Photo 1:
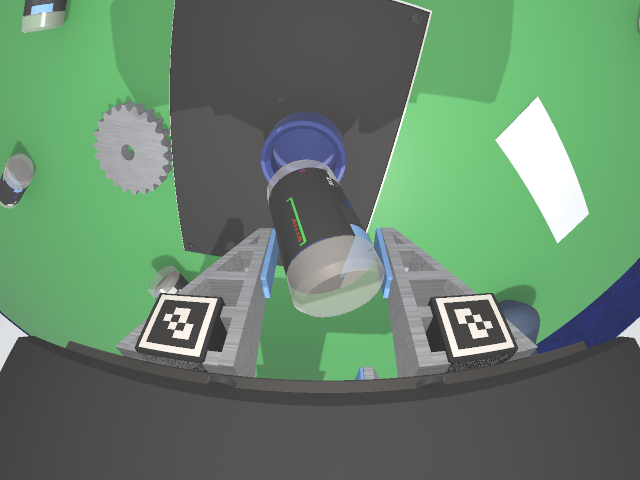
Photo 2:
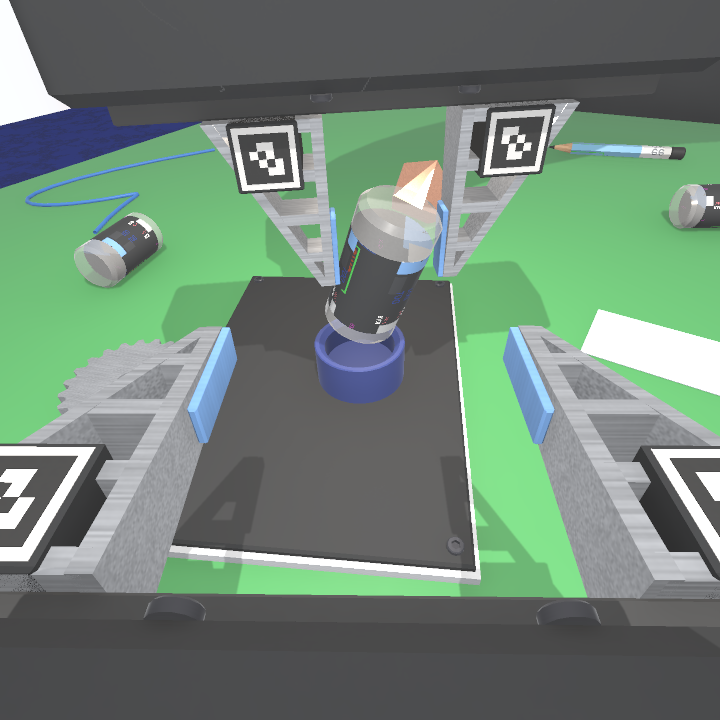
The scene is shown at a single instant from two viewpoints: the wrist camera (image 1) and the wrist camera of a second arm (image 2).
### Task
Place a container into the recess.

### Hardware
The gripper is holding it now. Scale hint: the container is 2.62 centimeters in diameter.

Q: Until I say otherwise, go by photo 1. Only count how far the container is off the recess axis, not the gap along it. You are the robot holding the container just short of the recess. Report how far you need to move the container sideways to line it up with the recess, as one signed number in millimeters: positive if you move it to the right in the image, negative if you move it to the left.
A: -0.8 mm

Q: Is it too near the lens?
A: No

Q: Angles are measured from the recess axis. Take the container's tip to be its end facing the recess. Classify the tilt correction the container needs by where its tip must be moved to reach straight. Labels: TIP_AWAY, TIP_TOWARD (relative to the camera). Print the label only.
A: TIP_AWAY

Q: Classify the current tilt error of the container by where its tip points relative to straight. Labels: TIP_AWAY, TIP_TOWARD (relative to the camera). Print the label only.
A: TIP_TOWARD

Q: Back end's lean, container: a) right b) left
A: a

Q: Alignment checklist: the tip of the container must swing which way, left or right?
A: right

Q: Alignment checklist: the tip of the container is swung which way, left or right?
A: left
